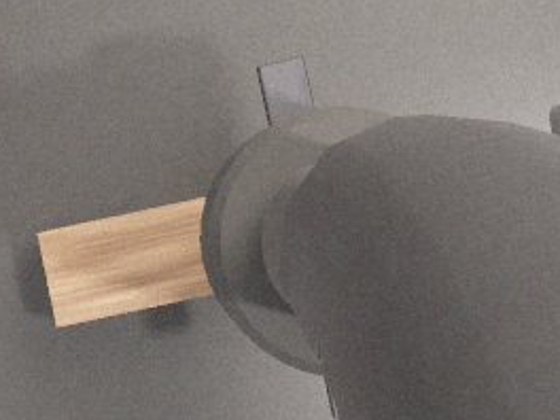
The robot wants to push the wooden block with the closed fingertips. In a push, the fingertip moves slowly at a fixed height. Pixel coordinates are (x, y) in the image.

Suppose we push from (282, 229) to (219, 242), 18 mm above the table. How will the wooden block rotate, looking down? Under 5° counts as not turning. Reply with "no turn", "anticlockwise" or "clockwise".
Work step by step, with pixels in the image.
In the image, it goes mostly left.
The center of mass is at (143, 257).
The push's line passes through the center of mass.
Pushing left, through the center of mass, slides it with almost no turn.
Answer: no turn
